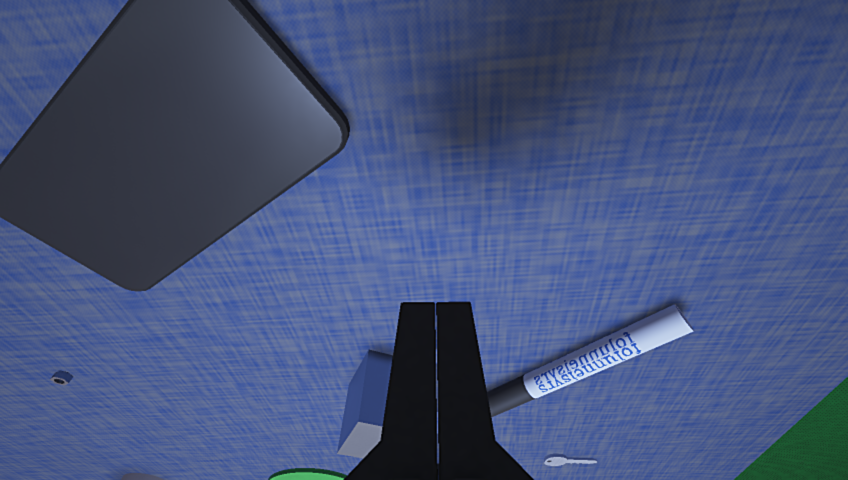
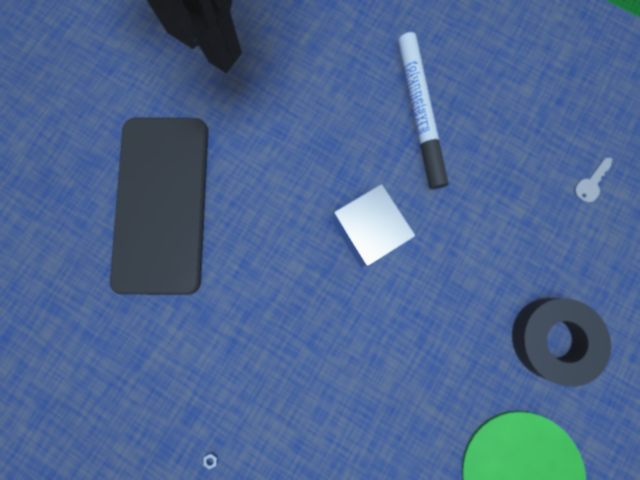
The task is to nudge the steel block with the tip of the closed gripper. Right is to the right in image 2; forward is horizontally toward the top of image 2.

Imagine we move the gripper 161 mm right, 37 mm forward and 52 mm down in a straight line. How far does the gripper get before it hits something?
All the way
